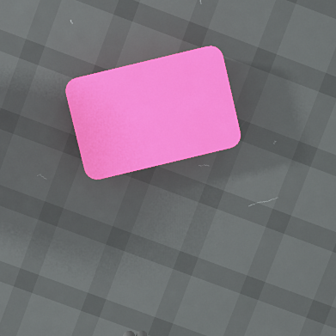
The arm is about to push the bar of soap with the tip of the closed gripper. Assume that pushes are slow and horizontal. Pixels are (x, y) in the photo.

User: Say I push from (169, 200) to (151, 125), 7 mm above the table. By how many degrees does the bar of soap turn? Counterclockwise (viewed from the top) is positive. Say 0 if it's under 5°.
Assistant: 0
